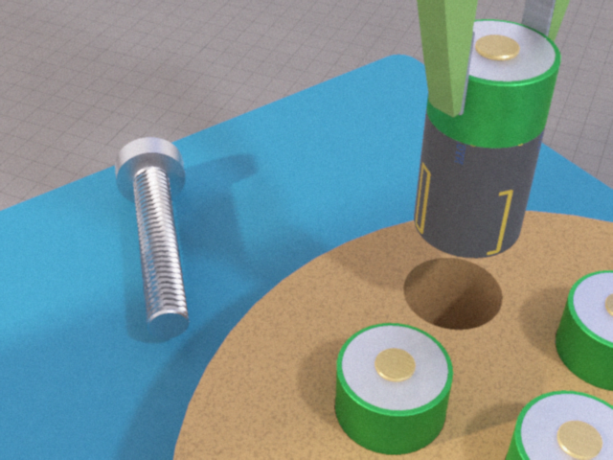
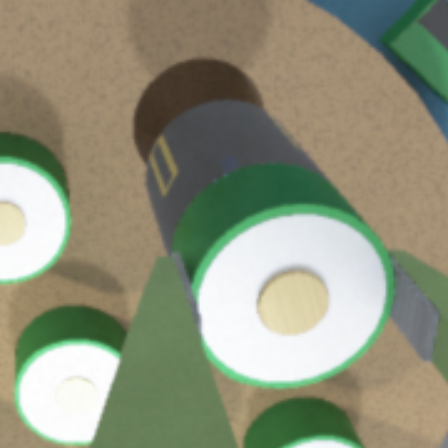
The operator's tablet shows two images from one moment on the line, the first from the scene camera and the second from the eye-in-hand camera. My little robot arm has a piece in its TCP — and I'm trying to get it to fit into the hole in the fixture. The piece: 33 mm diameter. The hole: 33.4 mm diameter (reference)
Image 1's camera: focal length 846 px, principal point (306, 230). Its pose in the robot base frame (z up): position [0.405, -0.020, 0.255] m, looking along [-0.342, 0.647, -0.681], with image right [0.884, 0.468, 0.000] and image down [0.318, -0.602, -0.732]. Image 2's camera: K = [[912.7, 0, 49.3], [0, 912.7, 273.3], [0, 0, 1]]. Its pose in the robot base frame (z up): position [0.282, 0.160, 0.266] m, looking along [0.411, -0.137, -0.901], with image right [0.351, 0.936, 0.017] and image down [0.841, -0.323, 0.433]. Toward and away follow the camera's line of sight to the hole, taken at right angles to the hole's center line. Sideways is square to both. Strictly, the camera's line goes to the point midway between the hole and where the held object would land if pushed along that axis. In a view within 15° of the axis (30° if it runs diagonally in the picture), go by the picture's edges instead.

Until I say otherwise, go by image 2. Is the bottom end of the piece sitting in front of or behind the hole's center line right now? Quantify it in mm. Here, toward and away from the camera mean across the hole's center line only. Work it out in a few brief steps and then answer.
Image 2: leading end at (220, 173), hole at (198, 124)
Image 1: leading end at (466, 221), hole at (452, 292)
Let g be the gap along the axis, d the offset away from image 2's camera, and s the offset to the right in image 2
s ≈ -1.2 mm
In image 2 it looks 11.6 mm out along the axis: 0.33 g + 0.94 d + 0.01 s = 11.6
In image 1 it looks 22.2 mm out along the axis: 0.69 g - 0.03 d + 0.72 s = 22.2
Solving: g = 33.5 mm, d = 0.6 mm
Final answer: 0.6 mm behind

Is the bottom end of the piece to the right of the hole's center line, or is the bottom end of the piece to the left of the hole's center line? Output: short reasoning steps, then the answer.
Leading end at (220, 173), hole at (198, 124)
Gap along the axis ≈ 33.4 mm
Pushed straight in, it lands at (195, 129)
Its miss has a component of 4.9 px to the left
Scale that way ≈ 4.07 px/mm
Offset = 4.9 / 4.07 = 1.2 mm
Final answer: Left

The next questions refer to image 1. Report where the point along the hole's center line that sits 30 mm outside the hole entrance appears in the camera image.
(463, 227)

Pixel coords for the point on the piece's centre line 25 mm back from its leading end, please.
(477, 158)

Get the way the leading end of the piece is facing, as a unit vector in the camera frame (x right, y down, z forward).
[0.00, 0.73, 0.68]

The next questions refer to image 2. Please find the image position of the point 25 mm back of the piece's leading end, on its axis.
(244, 216)

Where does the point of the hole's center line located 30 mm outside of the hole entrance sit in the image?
(221, 163)

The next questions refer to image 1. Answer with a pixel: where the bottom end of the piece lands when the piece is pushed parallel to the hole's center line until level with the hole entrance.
(454, 295)
